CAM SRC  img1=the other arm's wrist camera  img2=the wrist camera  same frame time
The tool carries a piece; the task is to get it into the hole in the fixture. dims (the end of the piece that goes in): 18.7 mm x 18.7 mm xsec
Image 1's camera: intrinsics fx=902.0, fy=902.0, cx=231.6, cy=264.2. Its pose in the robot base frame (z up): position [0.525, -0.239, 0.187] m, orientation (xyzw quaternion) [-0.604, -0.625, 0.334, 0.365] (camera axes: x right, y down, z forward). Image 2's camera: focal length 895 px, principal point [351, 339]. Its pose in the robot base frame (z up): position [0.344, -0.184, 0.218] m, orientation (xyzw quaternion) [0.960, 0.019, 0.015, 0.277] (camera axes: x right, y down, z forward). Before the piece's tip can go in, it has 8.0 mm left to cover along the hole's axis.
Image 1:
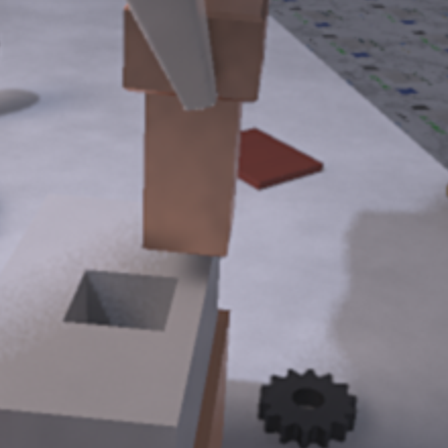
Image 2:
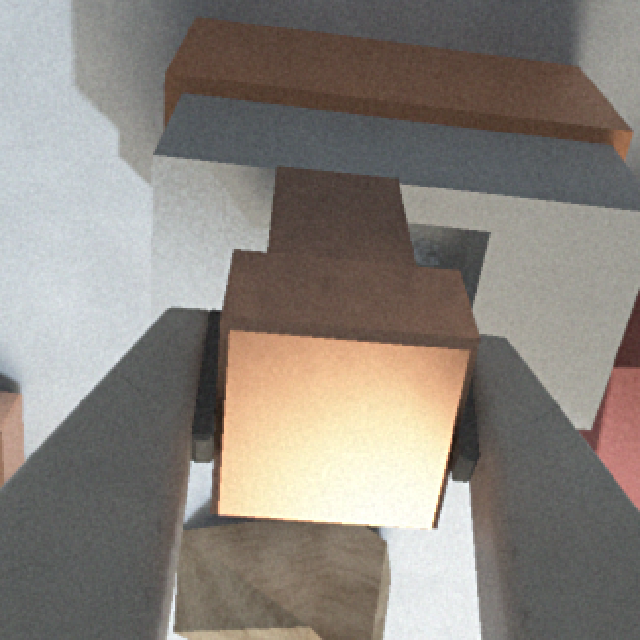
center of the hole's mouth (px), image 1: [122, 298]
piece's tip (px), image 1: [189, 234]
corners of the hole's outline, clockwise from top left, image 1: [85, 269], [178, 277], [164, 331], [61, 322]
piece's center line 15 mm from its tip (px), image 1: [192, 174]
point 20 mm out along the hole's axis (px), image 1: [121, 217]
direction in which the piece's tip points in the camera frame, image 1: [-0.07, 0.85, 0.52]
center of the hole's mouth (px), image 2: [418, 279]
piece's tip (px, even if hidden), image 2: [331, 225]
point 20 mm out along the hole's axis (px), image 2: [428, 341]
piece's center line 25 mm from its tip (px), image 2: [333, 302]
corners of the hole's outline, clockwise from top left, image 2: [366, 217], [490, 231], [465, 337], [349, 325]
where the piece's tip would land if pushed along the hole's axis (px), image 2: [331, 205]
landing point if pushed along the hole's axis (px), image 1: [188, 264]

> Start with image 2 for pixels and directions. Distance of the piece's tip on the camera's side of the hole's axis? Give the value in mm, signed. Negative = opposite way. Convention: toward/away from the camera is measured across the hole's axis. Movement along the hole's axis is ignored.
15.6

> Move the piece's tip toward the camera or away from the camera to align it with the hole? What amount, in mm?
15.6 mm away

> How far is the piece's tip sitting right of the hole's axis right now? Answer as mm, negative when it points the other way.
-13.6

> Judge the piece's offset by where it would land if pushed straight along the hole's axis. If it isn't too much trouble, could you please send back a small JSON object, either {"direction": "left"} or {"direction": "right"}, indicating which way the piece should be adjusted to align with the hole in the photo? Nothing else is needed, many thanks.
{"direction": "right"}

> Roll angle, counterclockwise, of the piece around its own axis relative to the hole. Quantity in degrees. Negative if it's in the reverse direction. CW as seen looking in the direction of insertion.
1

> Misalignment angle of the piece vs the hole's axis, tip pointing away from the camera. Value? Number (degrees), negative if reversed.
1

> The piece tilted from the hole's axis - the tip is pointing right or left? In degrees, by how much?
1° left
